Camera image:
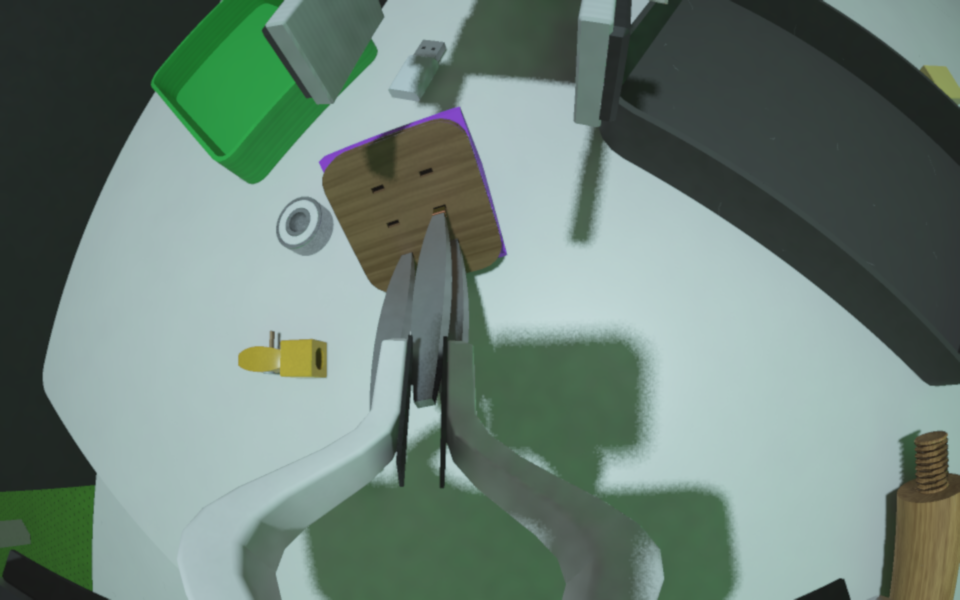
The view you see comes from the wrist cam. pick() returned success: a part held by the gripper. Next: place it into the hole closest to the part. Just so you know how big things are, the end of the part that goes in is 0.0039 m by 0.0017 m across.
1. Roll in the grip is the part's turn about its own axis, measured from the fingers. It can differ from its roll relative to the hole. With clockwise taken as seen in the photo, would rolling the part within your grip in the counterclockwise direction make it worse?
Yes

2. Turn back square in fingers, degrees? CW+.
+21.8°

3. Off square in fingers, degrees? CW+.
-21.8°

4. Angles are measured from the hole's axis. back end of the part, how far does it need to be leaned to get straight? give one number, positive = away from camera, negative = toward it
-4.2°

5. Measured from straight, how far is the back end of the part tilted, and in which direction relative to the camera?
4.2°, away from the camera
